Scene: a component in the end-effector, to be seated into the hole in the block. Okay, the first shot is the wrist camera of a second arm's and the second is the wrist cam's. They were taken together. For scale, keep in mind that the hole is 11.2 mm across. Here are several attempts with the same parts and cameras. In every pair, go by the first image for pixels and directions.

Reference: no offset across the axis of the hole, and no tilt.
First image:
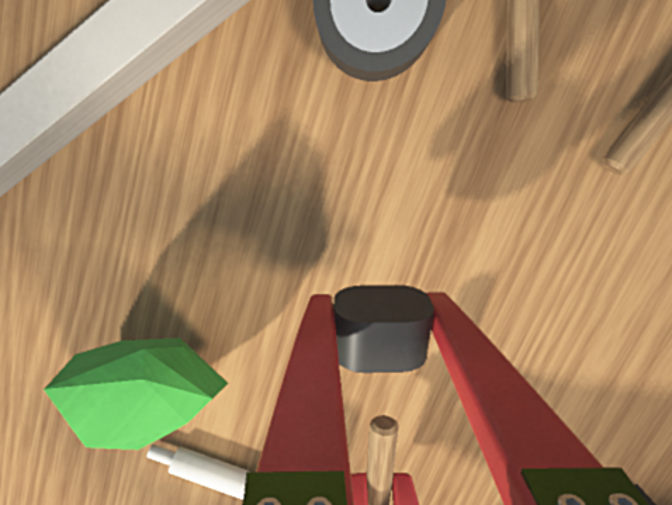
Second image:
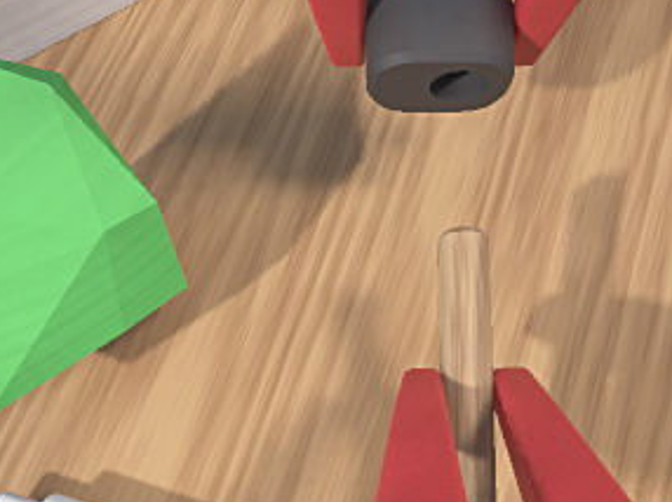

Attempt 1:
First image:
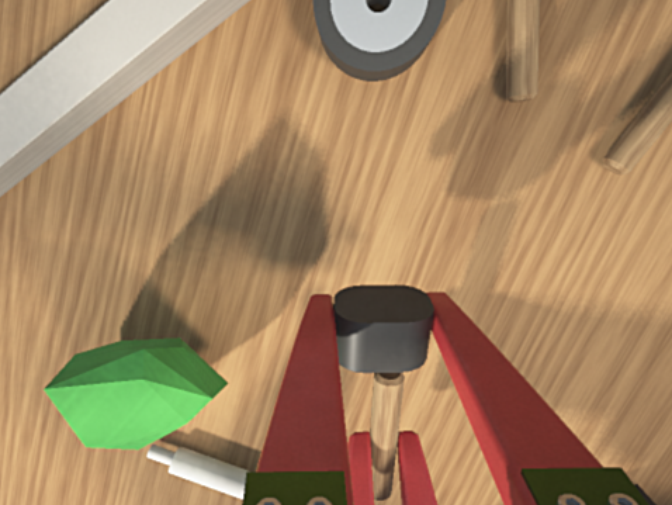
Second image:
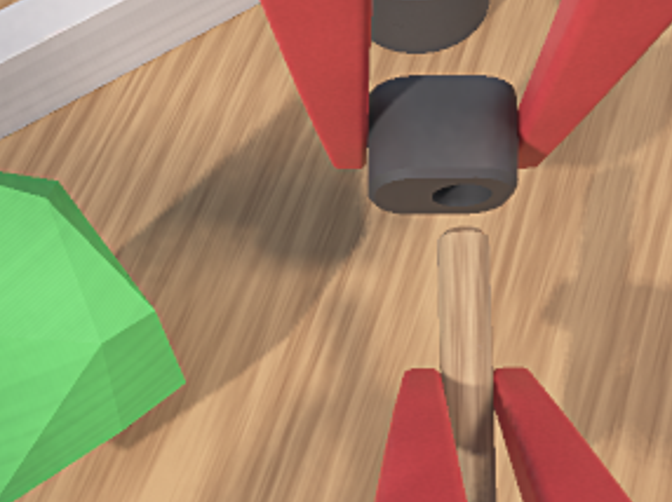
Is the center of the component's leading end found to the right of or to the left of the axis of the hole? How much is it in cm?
0.00 cm
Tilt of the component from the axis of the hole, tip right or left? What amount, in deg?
0 deg
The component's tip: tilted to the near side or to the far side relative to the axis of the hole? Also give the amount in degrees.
0 deg
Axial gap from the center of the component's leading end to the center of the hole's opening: 0.70 cm

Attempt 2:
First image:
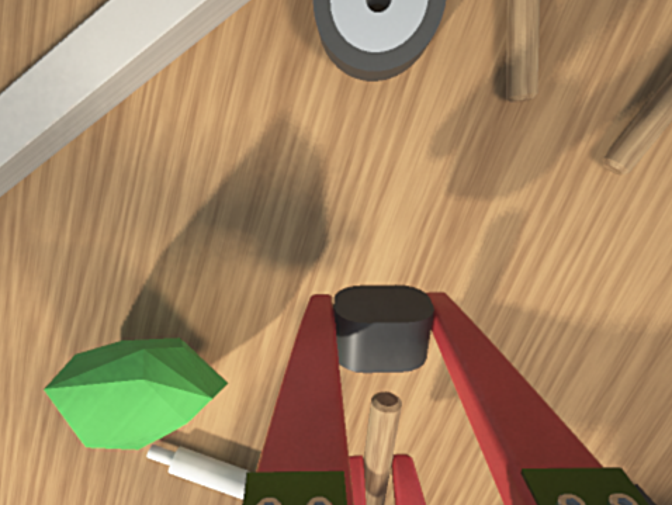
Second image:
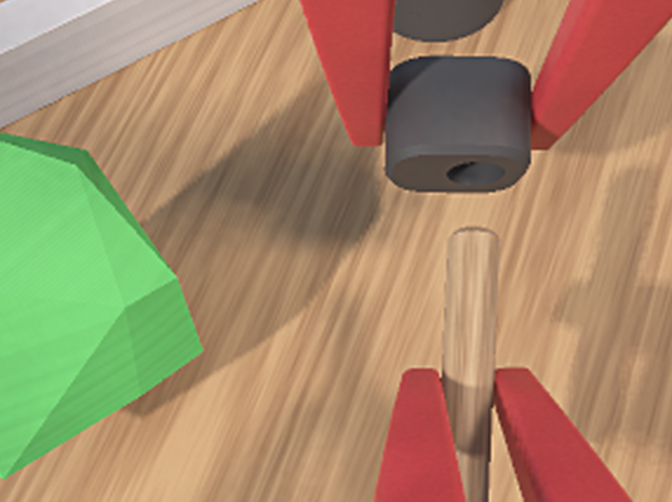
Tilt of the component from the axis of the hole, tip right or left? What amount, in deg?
2 deg right
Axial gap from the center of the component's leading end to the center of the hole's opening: 1.32 cm

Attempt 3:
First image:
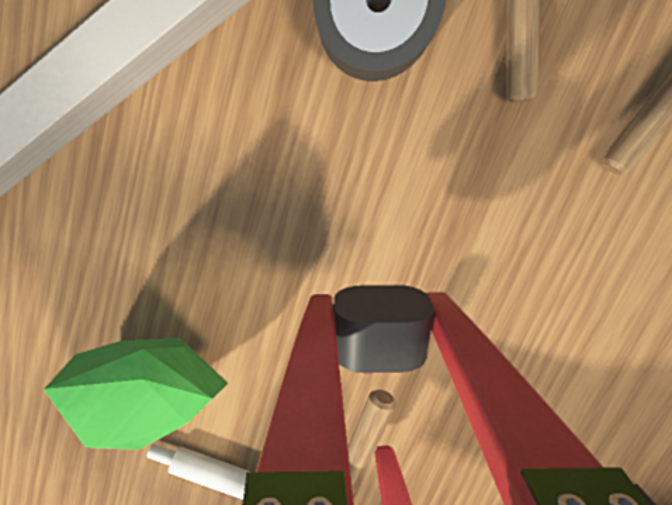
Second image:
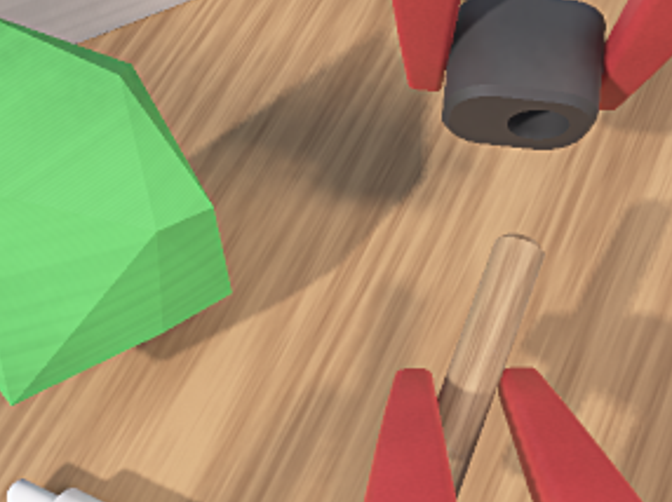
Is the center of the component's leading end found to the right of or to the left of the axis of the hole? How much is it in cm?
0.10 cm left
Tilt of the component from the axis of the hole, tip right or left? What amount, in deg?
14 deg right
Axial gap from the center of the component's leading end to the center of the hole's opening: 2.06 cm

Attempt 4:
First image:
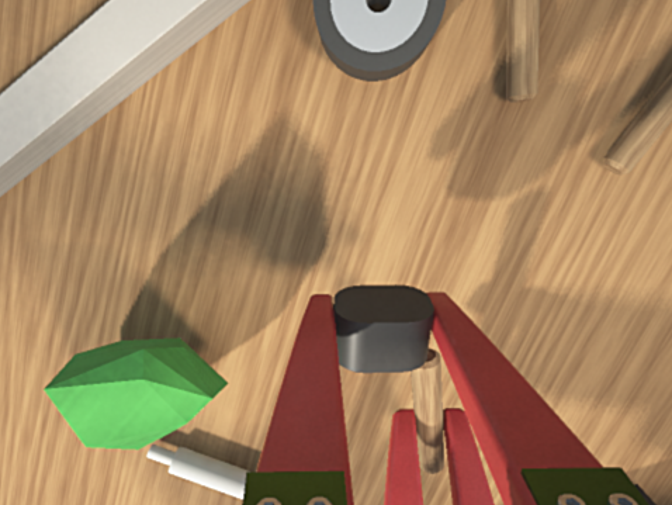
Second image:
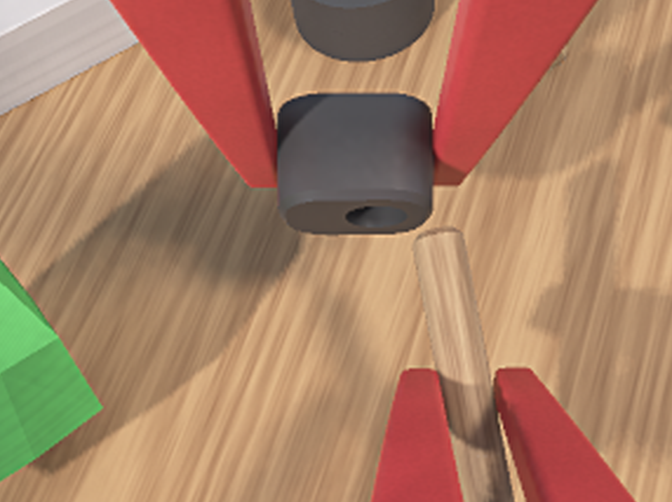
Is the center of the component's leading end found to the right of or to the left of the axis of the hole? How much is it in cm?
1.00 cm right
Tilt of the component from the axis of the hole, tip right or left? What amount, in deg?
9 deg left
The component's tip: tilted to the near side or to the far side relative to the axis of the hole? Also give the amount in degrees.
7 deg to the near side
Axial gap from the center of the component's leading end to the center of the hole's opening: 0.20 cm

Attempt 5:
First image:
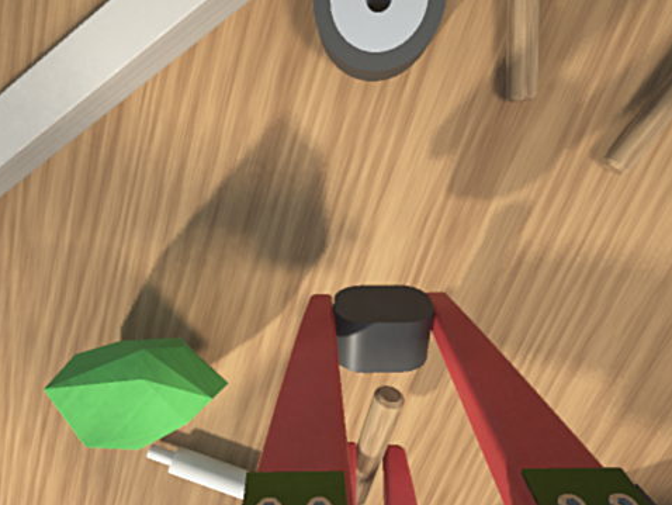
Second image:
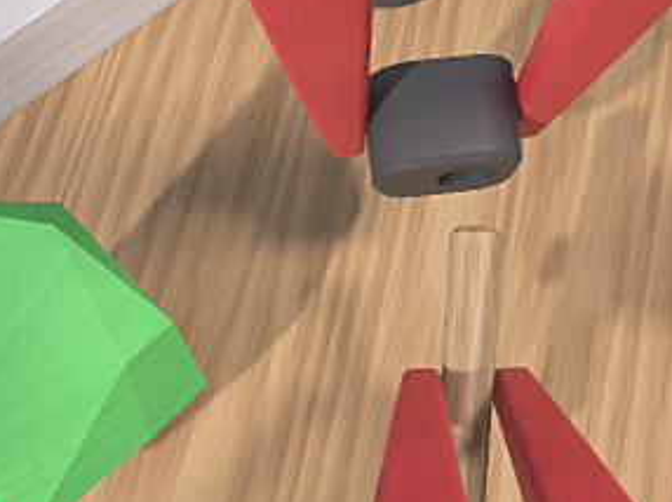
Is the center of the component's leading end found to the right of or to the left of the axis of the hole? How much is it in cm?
0.10 cm right
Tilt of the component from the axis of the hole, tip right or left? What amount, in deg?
10 deg right
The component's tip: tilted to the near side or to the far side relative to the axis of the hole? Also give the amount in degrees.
3 deg to the near side
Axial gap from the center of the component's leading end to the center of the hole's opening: 1.08 cm
